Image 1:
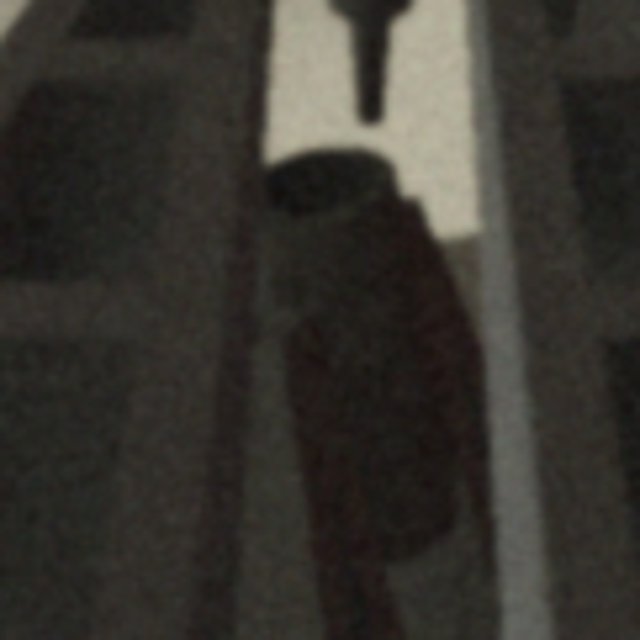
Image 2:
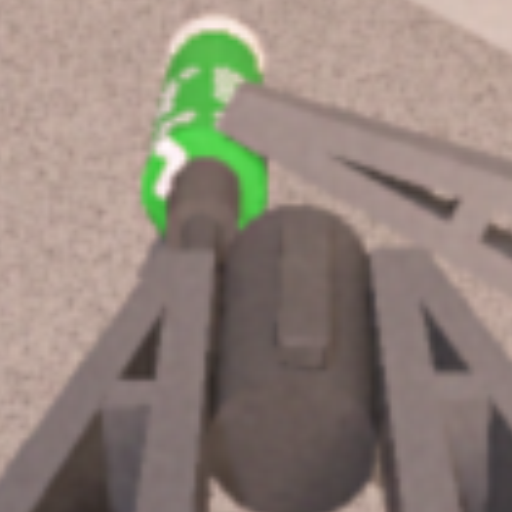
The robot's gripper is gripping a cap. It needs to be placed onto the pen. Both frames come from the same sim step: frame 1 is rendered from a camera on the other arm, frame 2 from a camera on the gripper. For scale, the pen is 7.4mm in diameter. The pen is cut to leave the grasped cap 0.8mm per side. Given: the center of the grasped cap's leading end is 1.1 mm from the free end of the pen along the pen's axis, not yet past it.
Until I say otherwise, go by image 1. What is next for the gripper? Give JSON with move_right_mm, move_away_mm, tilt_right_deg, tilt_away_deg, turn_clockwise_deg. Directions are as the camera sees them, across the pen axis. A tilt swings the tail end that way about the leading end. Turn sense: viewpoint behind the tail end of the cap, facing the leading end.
{"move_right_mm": 4.0, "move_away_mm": 7.2, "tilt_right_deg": -10, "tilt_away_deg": 3, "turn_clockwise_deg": 0}
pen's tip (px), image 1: (370, 120)
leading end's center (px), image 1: (317, 182)
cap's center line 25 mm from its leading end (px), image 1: (374, 472)
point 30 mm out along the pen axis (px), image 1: (370, 449)
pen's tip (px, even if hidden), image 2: (198, 264)
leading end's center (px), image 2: (297, 267)
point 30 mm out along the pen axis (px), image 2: (188, 389)
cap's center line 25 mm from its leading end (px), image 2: (292, 422)
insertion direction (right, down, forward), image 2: [-0.02, -0.25, 0.97]
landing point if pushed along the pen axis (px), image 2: (296, 263)
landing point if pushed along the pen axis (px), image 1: (317, 169)
